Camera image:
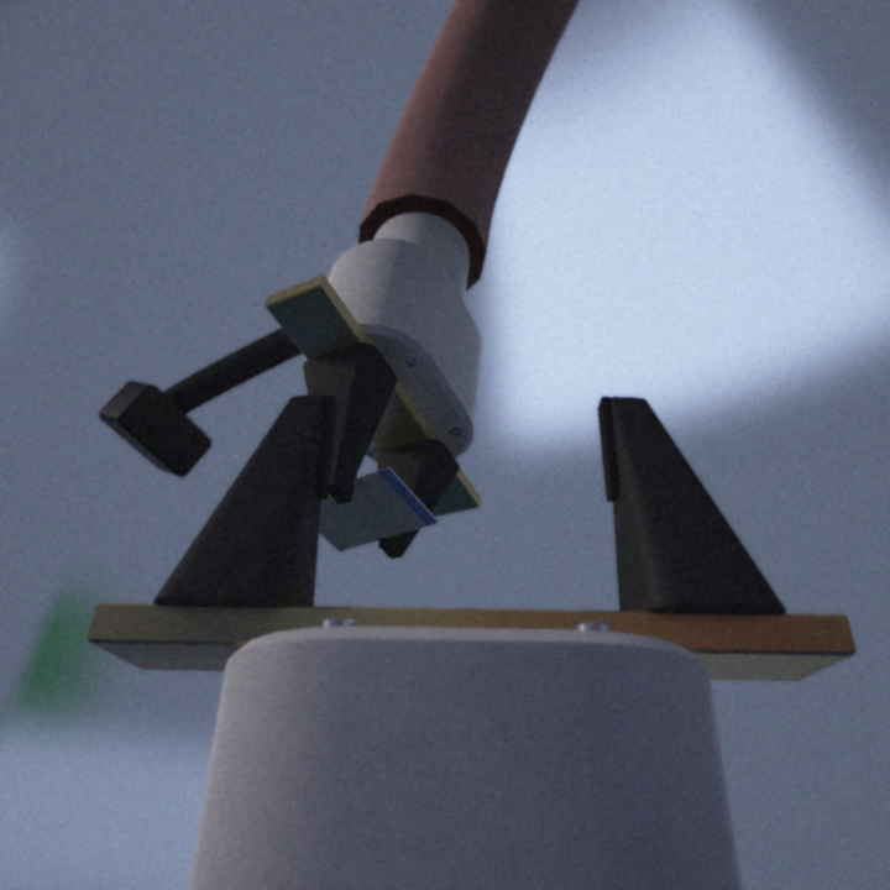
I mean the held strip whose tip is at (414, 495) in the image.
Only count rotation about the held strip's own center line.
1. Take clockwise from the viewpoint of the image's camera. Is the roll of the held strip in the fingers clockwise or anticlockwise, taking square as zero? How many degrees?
clockwise, 7°
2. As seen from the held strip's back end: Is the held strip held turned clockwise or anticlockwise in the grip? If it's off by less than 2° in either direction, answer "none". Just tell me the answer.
anticlockwise
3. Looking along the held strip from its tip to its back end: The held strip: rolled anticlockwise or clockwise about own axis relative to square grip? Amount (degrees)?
clockwise, 7°
